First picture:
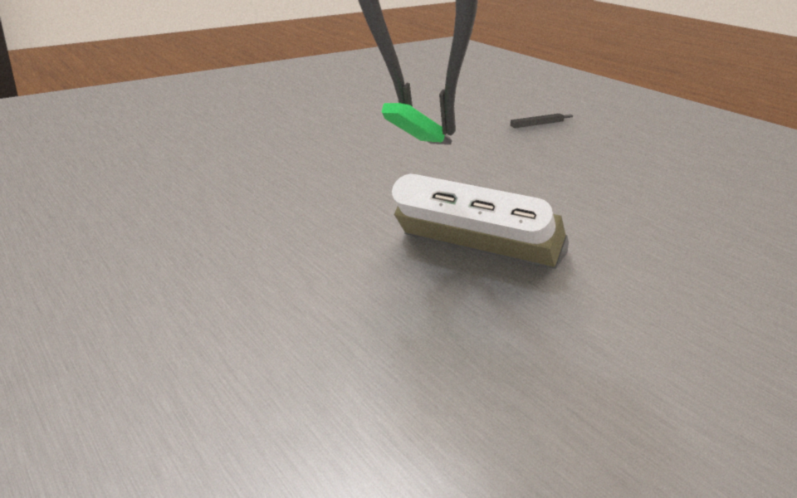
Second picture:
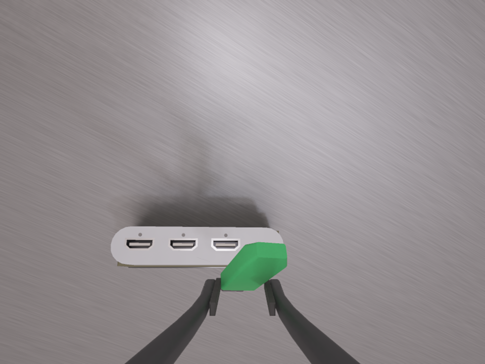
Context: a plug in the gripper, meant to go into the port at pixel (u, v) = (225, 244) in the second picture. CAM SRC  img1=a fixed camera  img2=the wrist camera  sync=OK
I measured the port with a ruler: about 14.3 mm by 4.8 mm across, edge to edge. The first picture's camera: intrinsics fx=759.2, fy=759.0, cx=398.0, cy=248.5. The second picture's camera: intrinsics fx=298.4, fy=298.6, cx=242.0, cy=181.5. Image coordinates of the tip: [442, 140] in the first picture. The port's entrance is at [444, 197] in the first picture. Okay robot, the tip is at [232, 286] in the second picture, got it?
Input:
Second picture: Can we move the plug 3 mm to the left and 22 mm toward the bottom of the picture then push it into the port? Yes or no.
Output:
No. That move goes the wrong way. Tilt the plug's back end 14° to the left and 16° toward the bottom of the picture, pivoting on its tip. Move the plug 3 mm to the left and 22 mm toward the top of the picture. Then guide it straight in.
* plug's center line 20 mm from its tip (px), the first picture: [422, 128]
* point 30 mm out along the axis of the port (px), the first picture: [430, 169]
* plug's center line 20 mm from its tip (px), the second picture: [245, 274]
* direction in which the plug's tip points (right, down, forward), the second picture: [-0.30, 0.53, 0.79]
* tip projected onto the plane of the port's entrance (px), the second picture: [230, 284]
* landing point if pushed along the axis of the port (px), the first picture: [452, 164]
